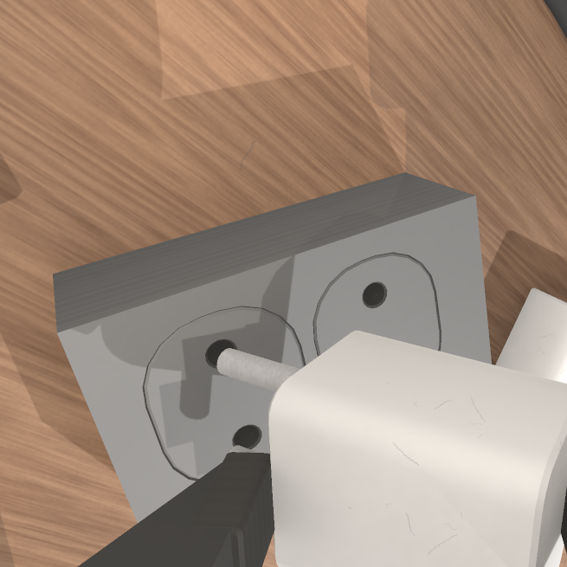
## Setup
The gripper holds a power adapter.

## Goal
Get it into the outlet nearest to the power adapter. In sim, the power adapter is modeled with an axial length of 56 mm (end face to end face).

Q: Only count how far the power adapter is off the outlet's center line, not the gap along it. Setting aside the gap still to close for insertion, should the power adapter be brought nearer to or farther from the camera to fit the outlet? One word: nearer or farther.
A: farther
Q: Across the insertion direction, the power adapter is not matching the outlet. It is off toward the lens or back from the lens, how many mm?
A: Toward the lens, 3.5 mm.
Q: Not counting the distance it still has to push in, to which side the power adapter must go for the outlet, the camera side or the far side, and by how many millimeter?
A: To the far side, 3.5 mm.
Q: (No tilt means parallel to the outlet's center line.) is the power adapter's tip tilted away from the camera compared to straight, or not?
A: no
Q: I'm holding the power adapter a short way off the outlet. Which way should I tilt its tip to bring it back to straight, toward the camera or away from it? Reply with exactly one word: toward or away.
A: away
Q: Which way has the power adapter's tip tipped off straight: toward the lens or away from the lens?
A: Toward the lens, by 13°.
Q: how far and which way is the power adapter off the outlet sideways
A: 2.0 mm left
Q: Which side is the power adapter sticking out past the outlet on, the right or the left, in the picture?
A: left
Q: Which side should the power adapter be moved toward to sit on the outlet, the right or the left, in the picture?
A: right
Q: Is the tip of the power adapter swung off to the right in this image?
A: No.
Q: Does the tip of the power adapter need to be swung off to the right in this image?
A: Yes.
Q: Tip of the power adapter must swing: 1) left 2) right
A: 2
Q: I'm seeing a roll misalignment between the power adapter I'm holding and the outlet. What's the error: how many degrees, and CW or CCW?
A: 10° CW
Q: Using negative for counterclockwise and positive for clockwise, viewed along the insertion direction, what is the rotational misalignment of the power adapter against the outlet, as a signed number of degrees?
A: +10°
